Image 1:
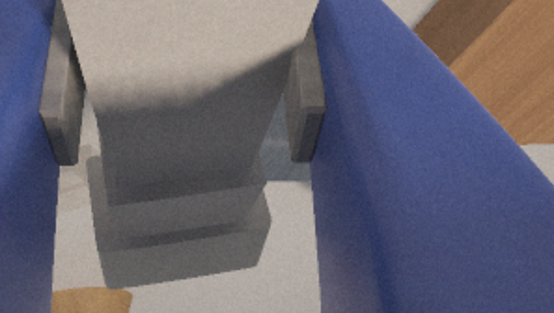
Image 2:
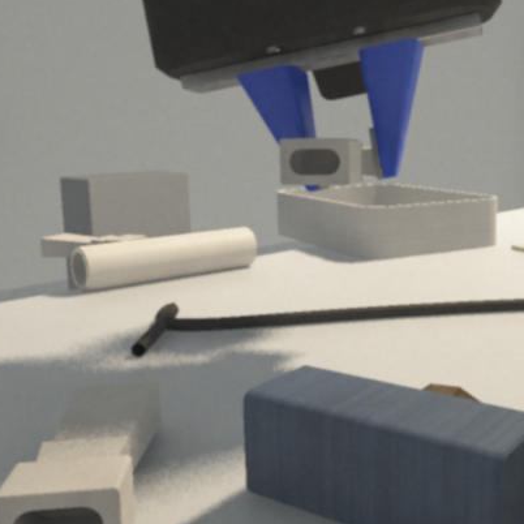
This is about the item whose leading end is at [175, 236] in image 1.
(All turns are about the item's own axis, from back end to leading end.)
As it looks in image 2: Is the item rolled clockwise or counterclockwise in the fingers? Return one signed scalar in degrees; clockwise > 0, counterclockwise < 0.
10
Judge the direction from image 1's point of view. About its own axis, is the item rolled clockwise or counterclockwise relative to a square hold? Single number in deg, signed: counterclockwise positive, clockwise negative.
10
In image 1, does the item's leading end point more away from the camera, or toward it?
away
